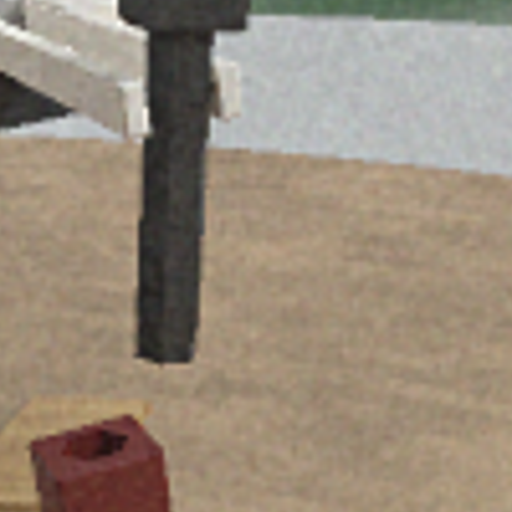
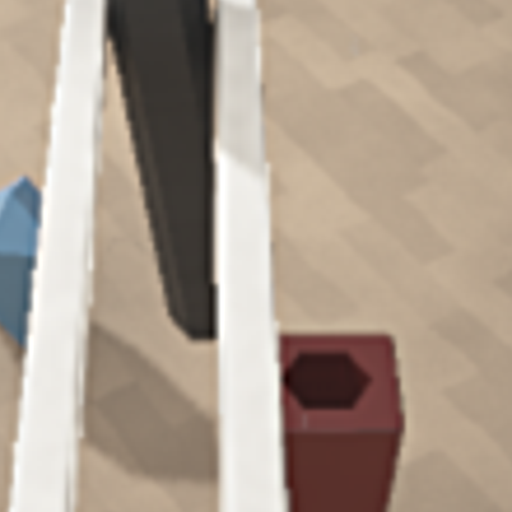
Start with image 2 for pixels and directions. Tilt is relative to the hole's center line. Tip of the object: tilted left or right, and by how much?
Right by 10°

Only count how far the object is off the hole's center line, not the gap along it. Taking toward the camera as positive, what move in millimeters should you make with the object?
-2 mm

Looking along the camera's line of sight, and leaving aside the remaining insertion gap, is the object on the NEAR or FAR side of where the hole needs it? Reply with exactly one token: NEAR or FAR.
NEAR

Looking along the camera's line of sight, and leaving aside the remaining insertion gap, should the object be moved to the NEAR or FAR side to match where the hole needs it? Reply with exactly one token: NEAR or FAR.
FAR

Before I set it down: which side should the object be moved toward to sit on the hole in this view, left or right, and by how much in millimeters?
Right, 15 millimeters

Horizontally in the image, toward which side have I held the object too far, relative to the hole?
The left.
